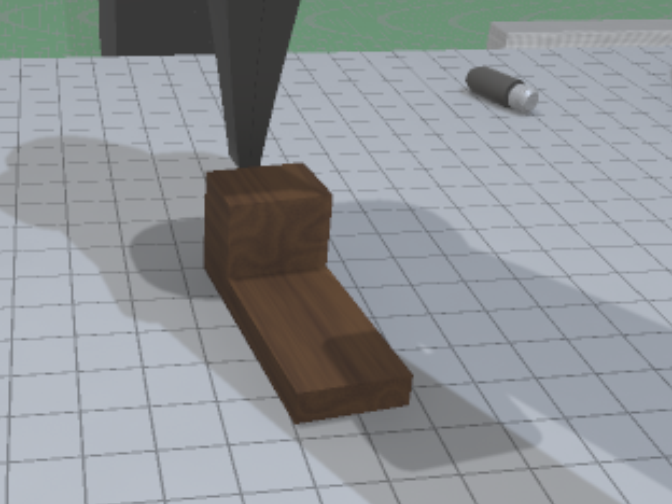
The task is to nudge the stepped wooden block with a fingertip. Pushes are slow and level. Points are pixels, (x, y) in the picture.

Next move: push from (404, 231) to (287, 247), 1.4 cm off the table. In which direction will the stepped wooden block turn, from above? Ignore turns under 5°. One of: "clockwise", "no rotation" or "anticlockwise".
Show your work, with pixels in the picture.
In the picture, it goes mostly left.
The center of mass is at (283, 273).
The push's line passes above the center of mass.
Pushing left, above the center of mass, turns it counterclockwise.
Answer: anticlockwise
